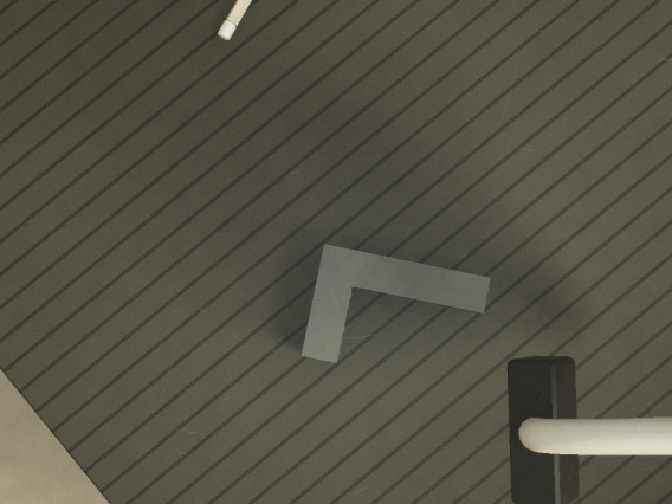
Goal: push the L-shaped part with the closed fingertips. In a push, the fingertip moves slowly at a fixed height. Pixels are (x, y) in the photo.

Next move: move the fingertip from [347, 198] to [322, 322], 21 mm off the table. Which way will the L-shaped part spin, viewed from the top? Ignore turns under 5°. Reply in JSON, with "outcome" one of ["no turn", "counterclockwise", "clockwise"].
{"outcome": "counterclockwise"}
